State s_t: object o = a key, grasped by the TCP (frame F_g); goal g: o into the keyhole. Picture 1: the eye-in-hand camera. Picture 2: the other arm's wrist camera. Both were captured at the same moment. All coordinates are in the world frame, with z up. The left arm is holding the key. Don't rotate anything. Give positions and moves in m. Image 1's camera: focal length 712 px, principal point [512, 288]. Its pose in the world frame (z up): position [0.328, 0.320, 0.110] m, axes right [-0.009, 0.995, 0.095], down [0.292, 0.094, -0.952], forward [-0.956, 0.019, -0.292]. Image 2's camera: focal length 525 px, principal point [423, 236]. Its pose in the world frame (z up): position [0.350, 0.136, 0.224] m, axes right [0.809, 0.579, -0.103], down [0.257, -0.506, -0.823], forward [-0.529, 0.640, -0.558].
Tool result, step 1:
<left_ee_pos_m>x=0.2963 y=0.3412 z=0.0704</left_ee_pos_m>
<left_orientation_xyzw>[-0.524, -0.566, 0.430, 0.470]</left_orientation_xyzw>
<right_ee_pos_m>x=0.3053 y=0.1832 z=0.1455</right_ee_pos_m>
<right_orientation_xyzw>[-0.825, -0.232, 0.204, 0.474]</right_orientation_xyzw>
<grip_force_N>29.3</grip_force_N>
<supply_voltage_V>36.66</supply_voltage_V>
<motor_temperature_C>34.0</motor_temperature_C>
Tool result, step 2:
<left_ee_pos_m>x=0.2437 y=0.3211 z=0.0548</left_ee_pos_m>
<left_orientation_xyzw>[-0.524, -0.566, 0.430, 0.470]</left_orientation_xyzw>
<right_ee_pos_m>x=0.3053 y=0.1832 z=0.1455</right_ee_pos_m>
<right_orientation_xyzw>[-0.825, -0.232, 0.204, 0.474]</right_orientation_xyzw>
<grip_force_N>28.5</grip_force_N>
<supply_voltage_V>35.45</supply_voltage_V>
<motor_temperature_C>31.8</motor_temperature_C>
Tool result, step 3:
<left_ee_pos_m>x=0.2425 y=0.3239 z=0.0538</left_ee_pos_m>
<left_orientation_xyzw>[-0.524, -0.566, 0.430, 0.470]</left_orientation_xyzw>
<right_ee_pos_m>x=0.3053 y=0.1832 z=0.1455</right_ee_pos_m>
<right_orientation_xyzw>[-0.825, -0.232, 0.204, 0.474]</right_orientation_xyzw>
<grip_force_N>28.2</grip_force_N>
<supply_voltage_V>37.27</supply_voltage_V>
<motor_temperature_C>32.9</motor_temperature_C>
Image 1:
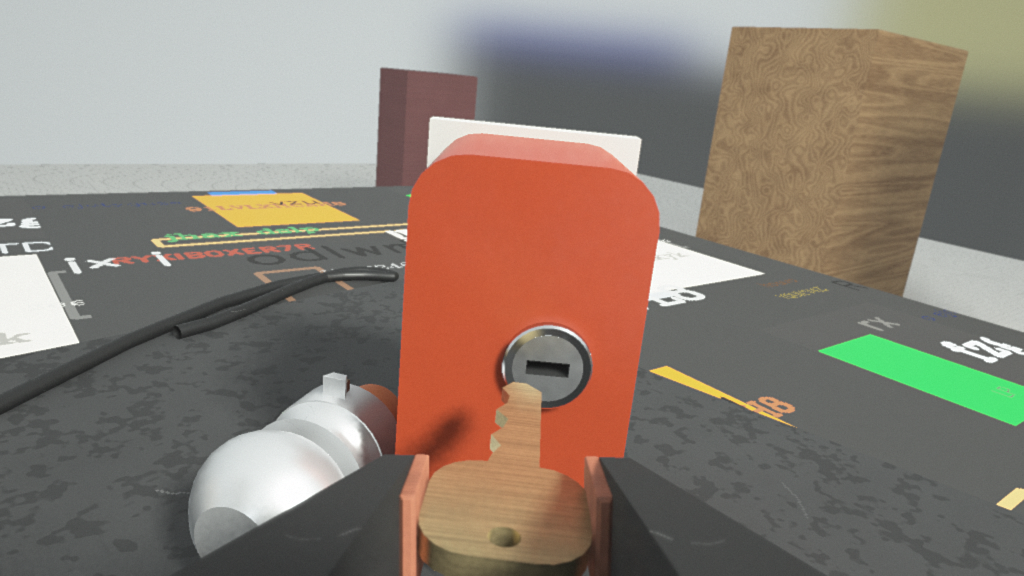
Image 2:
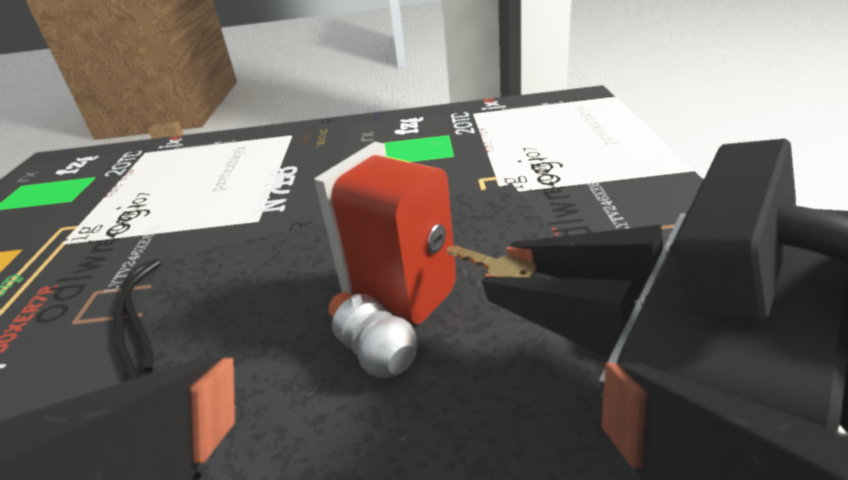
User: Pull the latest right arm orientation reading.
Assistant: [-0.825, -0.232, 0.204, 0.474]
